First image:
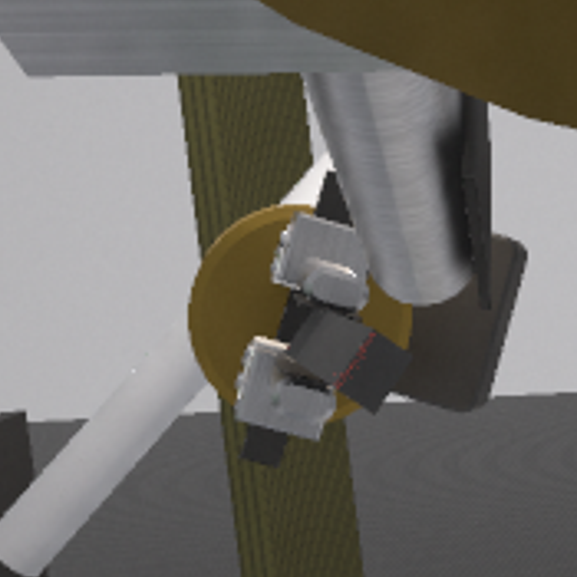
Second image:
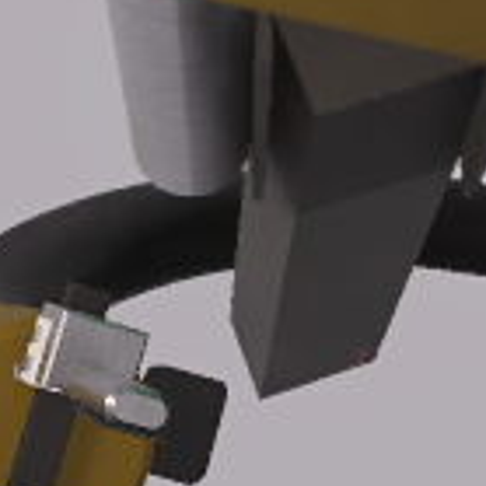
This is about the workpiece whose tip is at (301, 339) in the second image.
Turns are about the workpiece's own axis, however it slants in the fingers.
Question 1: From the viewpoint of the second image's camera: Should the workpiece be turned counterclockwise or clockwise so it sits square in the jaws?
Clockwise
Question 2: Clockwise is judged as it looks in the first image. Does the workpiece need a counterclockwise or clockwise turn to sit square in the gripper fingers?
Counterclockwise
